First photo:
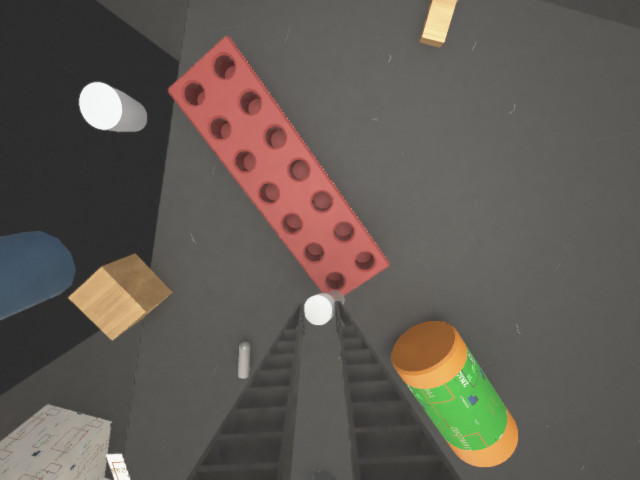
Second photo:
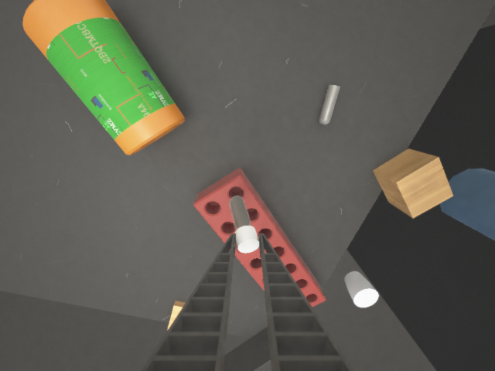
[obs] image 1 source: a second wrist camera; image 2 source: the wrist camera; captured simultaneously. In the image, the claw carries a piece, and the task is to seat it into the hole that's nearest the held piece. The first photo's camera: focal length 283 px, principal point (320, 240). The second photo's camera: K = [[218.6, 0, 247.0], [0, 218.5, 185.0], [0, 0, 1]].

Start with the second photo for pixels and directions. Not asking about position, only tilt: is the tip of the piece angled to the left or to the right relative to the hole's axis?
left
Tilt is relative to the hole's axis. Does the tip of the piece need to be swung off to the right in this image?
Yes.
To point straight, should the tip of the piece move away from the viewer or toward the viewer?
away
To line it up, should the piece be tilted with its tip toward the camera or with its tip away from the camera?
Tilt it 18° with its tip away from the camera.
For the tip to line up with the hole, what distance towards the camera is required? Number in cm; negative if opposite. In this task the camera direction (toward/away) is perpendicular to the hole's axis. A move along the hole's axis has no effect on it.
-0.47
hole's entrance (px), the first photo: (335, 281)
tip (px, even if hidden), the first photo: (335, 299)
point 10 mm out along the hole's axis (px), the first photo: (335, 285)
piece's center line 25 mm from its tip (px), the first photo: (328, 304)
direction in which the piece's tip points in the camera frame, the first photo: [0.25, 0.09, 0.96]
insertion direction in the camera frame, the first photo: [0.05, -0.22, 0.97]
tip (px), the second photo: (236, 200)
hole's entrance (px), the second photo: (236, 194)
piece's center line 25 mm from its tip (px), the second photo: (241, 220)
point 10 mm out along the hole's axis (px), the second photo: (236, 198)
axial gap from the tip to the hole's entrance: 2.63 cm
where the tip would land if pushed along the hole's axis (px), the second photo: (236, 190)
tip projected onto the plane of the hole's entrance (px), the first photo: (335, 286)
